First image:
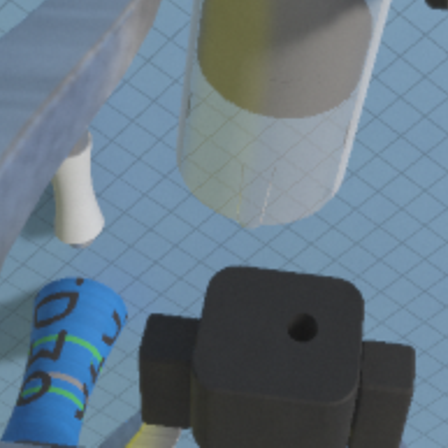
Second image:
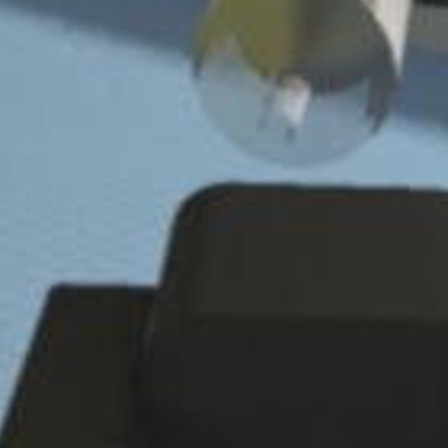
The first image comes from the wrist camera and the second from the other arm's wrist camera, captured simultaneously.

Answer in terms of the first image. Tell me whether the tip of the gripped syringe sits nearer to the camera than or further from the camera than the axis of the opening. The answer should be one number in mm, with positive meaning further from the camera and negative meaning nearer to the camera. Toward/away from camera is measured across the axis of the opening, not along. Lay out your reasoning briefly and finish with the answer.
The first image: tip at (249, 218), opening at (302, 327)
The second image: tip at (277, 128), opening at (370, 307)
Let g be the gap along the axis, d the offset away from the first image's camera, and s the offset to the right in the first image
s ≈ -8.2 mm
In the first image it looks 11.4 mm out along the axis: 0.51 g + 0.86 d + 0.05 s = 11.4
In the second image it looks 15.8 mm out along the axis: 0.54 g - 0.84 d - 0.08 s = 15.8
Solving: g = 25.7 mm, d = -1.5 mm
Answer: -1.5

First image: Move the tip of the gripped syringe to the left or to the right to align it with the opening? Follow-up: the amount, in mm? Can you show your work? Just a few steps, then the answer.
Tip at (249, 218), opening at (302, 327)
Gap along the axis ≈ 25.7 mm
Pushed straight in, it lands at (242, 334)
Its miss has a component of 59.2 px to the left
Scale that way ≈ 7.24 px/mm
Offset = 59.2 / 7.24 = 8.2 mm
Answer: 8.2 mm right

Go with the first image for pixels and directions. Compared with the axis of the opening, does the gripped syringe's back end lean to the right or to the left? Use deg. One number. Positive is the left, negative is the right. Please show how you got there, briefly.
Tip at (249, 218)
30 mm back along its center line: (282, 42)
If it were straight, that would be at (259, 41)
The difference has a component of 23.2 px to the right
At about 9.53 px/mm, that's 23.2 / 9.53 = 2.4 mm
Its back end leans asin(2.4 / 30) = 5° that way, so its tip points to the left
Answer: -5
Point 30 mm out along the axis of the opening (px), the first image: (319, 190)
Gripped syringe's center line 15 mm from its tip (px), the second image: (297, 63)
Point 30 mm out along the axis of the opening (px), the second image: (367, 131)
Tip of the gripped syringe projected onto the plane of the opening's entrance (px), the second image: (259, 281)

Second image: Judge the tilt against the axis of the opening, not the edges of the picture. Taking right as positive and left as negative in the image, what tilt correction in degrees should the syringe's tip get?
5°

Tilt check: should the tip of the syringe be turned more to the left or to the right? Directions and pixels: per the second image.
right
